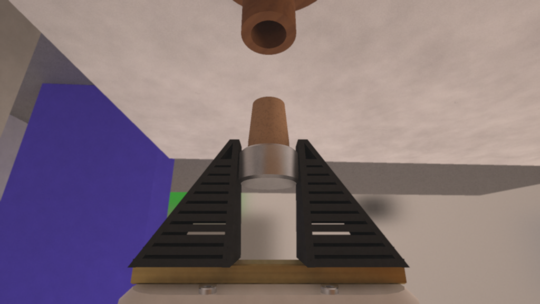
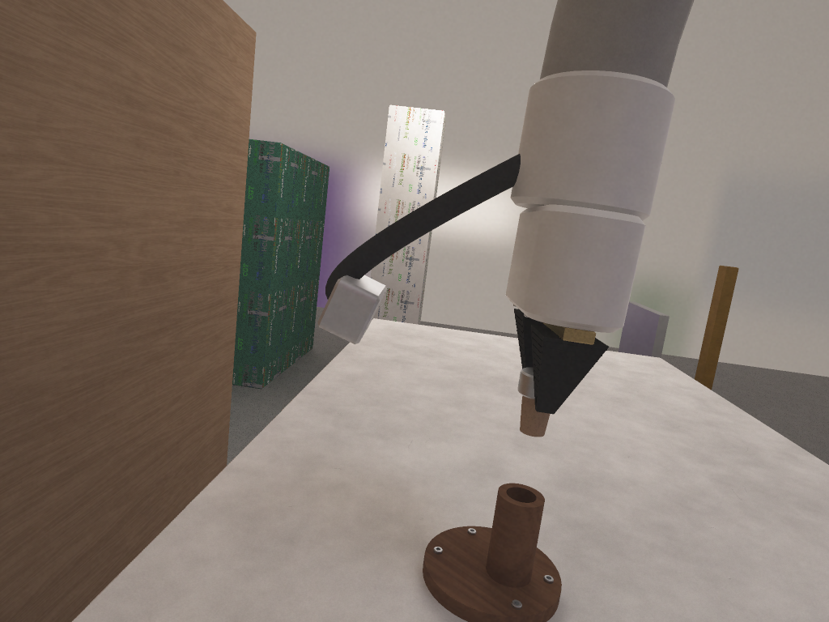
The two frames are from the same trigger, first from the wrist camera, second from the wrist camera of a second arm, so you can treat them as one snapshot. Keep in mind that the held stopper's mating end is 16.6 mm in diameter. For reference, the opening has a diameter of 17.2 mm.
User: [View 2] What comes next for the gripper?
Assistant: It's lined up and straight, so slide it straight in.
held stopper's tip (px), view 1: [268, 105]
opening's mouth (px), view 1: [268, 35]
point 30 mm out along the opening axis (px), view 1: [268, 88]
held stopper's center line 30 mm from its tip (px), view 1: [268, 172]
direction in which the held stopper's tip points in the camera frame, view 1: [0.00, -0.94, 0.33]
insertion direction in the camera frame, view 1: [0.00, -0.94, 0.33]
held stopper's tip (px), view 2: [532, 431]
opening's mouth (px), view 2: [521, 494]
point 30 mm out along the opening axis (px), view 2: [529, 445]
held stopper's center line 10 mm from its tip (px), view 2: [534, 415]
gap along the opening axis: 38.3 mm
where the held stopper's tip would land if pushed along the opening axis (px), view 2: [521, 494]
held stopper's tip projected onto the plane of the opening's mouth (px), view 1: [268, 35]
